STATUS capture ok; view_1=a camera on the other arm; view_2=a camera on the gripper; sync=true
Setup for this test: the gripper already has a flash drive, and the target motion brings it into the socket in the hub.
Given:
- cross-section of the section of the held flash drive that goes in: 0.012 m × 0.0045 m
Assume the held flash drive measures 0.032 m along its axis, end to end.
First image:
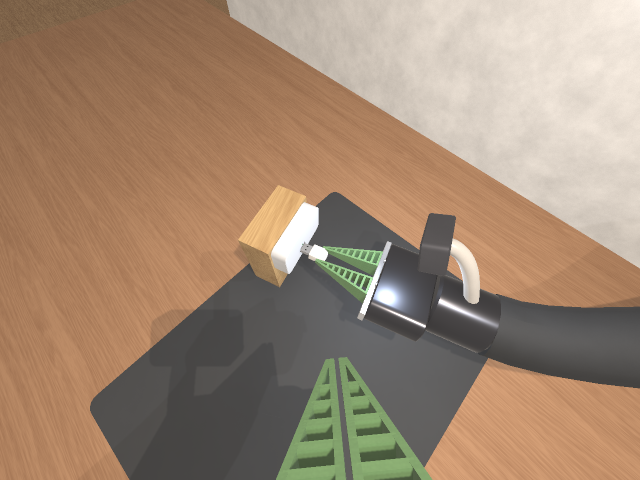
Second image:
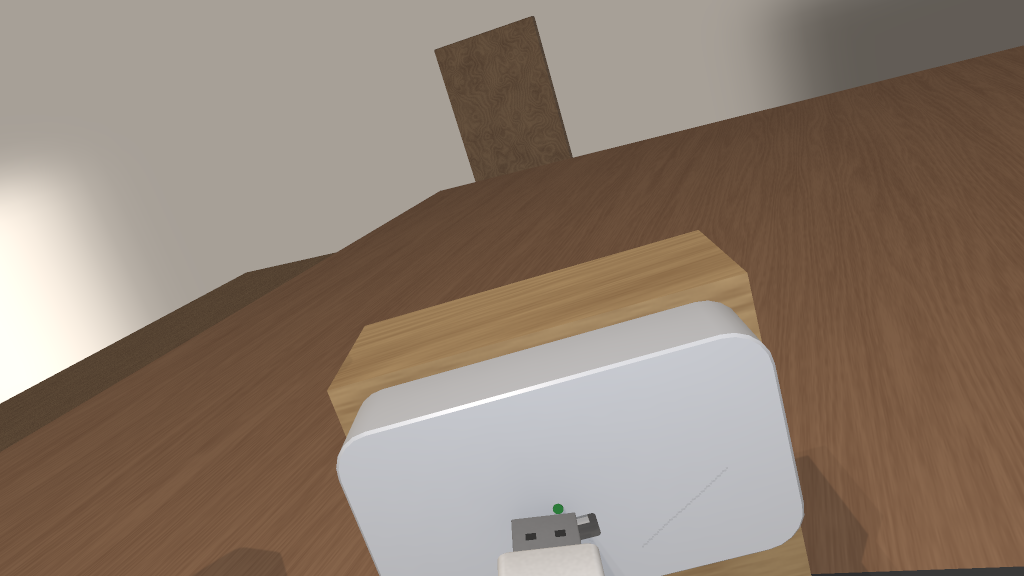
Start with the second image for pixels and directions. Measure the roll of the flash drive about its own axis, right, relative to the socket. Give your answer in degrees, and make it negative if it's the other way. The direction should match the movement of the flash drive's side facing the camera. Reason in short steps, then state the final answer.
Across its leading end, its midline runs from (512, 528) to (576, 521)
Matched to the socket, that would run from (513, 533) to (575, 516)
So it's rolled about 11° right
Answer: 11

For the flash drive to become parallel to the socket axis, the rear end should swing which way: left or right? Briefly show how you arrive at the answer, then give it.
Leading end at (544, 525)
10 mm back along its center line: (548, 561)
If it were straight, that would be at (546, 560)
The difference has a component of 2.1 px right
At about 5.77 px/mm, that's 2.1 / 5.77 = 0.4 mm
Its rear end leans asin(0.4 / 10) = 2° that way, so its leading end points left
Answer: Left

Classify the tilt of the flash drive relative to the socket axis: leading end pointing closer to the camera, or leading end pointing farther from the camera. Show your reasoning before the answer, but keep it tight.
Leading end at (544, 525)
10 mm back along its center line: (548, 561)
If it were straight, that would be at (546, 560)
The difference has a component of 1.9 px farther from the camera
At about 4.86 px/mm, that's 1.9 / 4.86 = 0.4 mm
Its rear end leans asin(0.4 / 10) = 2° that way, so its leading end points closer to the camera
Answer: Closer

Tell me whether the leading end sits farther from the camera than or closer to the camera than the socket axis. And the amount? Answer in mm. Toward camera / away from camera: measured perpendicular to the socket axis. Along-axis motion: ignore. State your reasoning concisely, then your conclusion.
The second image: leading end at (544, 525), socket at (565, 531)
The first image: leading end at (302, 247), socket at (302, 246)
Let g be the gap along the axis, d the offset away from the second image's camera, and s the offset to the right in the second image
s ≈ -3.9 mm
In the second image it looks -1.6 mm out along the axis: 0.59 g + 0.81 d + 0.02 s = -1.6
In the first image it looks 0.1 mm out along the axis: 0.97 g + 0.21 d + 0.15 s = 0.1
Solving: g = 1.3 mm, d = -2.8 mm
Answer: Closer, 2.8 mm
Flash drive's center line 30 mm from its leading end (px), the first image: (324, 257)
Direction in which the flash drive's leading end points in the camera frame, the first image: [-0.91, -0.39, 0.16]
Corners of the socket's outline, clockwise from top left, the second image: (529, 528), (594, 512), (601, 534), (537, 551)
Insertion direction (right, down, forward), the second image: [0.00, -0.30, 0.95]
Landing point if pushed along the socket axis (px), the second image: (543, 520)
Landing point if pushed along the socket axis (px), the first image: (301, 246)

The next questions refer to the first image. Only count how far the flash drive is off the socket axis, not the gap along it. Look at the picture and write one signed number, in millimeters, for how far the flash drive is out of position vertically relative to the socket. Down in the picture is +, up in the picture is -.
+1.5 mm
